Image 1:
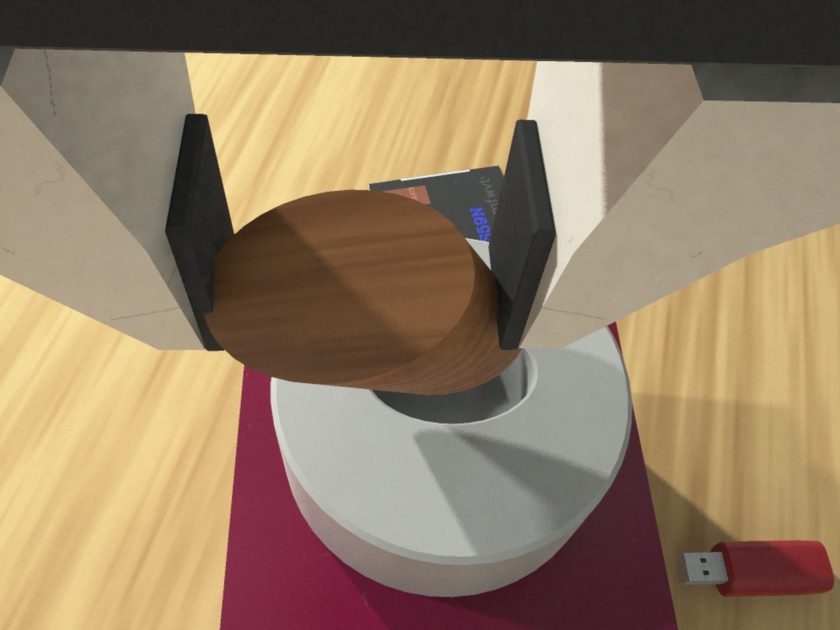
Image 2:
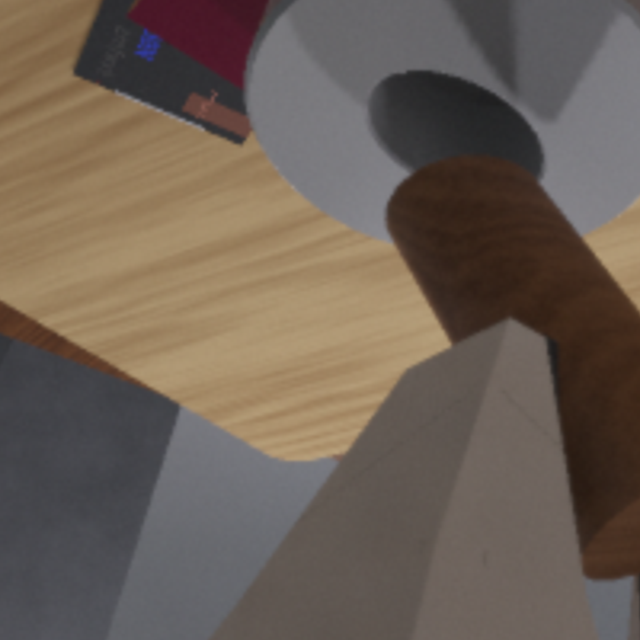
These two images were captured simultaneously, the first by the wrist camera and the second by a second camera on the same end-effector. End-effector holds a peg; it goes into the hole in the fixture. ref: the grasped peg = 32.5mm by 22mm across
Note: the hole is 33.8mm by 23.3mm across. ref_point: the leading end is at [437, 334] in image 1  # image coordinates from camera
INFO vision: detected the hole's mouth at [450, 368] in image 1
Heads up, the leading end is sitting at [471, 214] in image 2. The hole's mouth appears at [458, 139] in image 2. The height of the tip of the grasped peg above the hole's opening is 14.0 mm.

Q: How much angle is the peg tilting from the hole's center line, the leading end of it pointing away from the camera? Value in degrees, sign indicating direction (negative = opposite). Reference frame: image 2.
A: 7
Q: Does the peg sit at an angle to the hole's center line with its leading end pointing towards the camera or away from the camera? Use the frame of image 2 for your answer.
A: away
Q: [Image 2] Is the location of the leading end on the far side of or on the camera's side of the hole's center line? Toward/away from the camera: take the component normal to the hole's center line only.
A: far side
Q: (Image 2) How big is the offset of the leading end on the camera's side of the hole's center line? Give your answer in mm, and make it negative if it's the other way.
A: -2.2
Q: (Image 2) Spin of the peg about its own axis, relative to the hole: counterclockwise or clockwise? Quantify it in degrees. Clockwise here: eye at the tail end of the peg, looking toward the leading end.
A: 0 deg
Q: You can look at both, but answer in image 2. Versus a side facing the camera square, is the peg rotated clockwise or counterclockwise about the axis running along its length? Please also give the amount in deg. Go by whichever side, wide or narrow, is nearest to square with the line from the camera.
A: counterclockwise, 24 deg
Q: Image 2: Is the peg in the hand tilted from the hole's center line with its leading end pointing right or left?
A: left
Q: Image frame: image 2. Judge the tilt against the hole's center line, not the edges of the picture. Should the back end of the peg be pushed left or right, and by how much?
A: Left, 29°
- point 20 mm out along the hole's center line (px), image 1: [461, 315]
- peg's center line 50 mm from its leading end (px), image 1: [347, 292]
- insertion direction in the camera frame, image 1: [-0.06, 0.52, 0.85]
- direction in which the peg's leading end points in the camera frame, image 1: [0.24, 0.12, 0.96]
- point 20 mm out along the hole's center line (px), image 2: [448, 234]
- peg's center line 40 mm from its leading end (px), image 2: [607, 416]
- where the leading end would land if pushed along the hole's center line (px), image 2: [475, 150]
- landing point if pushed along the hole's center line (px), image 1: [431, 369]
